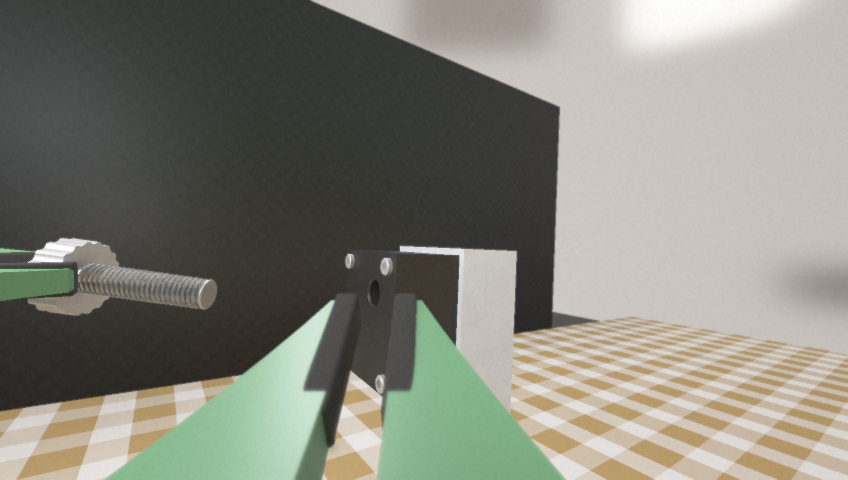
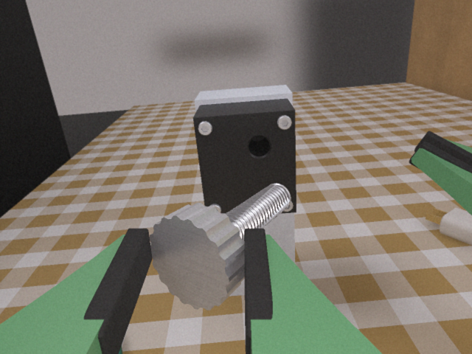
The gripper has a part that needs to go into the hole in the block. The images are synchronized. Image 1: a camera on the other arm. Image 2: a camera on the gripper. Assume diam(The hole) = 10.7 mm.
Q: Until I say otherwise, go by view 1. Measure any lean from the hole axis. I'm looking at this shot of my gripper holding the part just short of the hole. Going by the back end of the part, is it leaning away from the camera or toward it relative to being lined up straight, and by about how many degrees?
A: Away from the camera, 31°

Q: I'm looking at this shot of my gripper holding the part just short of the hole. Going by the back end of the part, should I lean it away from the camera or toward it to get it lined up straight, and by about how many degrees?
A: Toward the camera, 31°

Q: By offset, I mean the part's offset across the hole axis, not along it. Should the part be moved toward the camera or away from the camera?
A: away from the camera

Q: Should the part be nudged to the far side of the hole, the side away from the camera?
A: Yes

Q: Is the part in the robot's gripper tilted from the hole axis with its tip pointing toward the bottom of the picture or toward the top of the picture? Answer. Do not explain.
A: down

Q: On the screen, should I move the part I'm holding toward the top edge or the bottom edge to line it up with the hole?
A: bottom

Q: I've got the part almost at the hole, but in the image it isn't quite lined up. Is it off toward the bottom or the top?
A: top
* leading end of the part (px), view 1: (209, 294)
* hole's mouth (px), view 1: (373, 293)
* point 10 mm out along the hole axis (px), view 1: (350, 293)
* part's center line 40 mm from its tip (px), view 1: (86, 277)
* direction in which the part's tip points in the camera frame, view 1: [0.99, 0.14, 0.01]
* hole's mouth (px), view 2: (259, 147)
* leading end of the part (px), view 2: (278, 196)
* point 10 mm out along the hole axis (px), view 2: (260, 153)
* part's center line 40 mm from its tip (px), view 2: (206, 249)
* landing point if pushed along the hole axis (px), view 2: (266, 143)
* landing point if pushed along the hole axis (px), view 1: (377, 289)

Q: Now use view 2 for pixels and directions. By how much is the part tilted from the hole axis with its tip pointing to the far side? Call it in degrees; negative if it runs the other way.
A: 11

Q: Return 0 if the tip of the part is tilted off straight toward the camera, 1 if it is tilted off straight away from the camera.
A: 1

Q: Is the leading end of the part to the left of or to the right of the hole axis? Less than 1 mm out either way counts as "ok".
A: right

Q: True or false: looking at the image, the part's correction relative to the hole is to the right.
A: False
